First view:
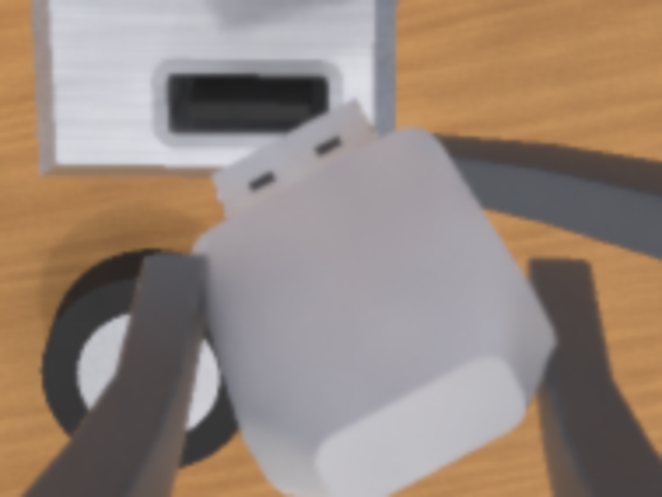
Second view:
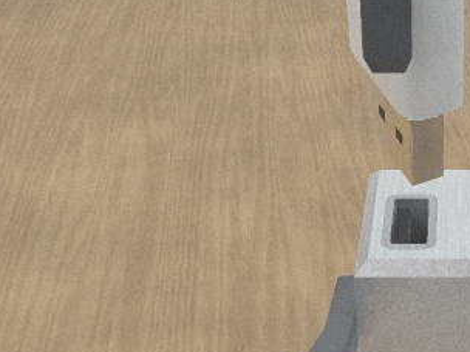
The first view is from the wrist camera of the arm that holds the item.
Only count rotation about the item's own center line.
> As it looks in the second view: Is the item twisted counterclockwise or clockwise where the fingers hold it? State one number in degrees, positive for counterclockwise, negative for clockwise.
26.3
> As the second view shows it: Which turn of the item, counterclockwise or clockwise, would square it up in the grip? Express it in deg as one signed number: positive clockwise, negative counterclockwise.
26.3
